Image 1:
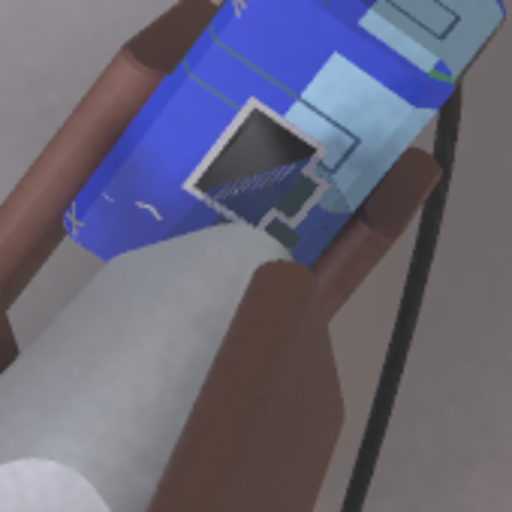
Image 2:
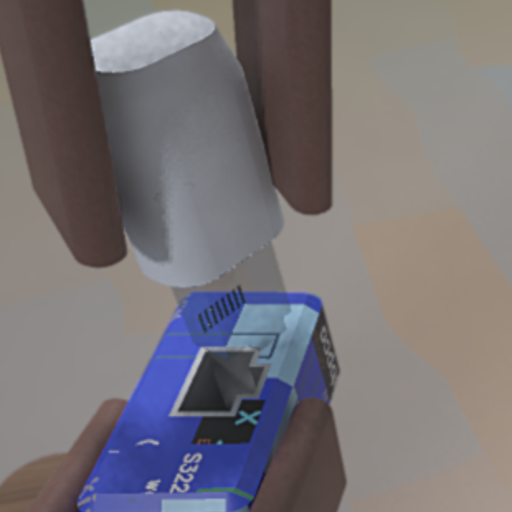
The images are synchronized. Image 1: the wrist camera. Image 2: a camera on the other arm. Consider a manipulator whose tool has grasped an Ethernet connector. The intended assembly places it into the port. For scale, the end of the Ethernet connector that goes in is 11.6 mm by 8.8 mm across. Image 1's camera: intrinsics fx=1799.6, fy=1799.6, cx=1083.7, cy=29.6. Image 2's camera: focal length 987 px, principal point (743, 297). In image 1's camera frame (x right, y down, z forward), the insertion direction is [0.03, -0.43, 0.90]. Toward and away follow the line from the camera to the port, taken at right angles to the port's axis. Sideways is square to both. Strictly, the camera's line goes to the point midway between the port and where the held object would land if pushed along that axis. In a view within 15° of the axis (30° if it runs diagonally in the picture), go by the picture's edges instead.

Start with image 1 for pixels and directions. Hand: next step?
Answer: Roll the Ethernet connector 30 degrees counterclockwise, as seen from its back end. Shift the Ethernet connector 3.8 mm left and 4.2 mm to the far side. Then guide it straight in.
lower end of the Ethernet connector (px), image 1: (283, 199)
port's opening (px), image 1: (255, 168)
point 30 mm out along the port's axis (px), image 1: (91, 351)
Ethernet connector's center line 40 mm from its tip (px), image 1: (47, 479)
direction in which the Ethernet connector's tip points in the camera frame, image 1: [0.03, -0.43, 0.90]
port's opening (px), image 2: (217, 380)
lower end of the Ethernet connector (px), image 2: (244, 328)
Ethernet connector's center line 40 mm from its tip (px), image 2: (158, 76)
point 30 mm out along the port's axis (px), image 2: (152, 211)
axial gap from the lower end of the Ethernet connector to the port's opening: 6.5 mm
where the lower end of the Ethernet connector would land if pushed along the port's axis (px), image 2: (255, 360)
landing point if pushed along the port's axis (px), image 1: (312, 165)
